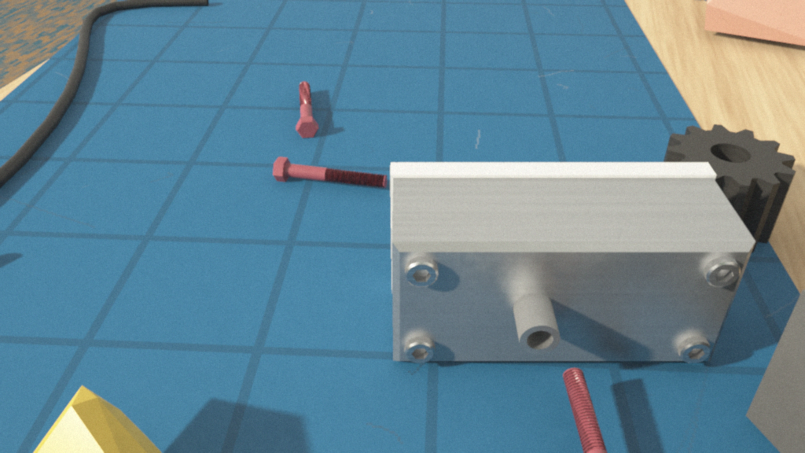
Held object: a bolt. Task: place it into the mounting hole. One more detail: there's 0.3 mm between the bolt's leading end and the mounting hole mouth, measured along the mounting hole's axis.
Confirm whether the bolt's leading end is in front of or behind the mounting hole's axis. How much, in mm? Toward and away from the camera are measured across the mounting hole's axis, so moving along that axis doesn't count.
10.6 mm behind
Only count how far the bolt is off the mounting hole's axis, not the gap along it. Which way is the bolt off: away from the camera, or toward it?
away
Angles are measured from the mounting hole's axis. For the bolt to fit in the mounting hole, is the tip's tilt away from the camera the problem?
No
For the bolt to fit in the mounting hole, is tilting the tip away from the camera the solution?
Yes
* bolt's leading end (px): (572,373)
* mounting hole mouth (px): (539,340)
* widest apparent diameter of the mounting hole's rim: 27 px
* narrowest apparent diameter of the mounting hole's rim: 18 px
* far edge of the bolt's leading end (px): (574,380)
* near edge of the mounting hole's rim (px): (537,331)
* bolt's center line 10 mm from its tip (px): (585,417)
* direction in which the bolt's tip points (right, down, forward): [-0.04, -0.63, 0.77]
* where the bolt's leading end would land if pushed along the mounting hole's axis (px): (572,372)
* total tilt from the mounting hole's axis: 4°
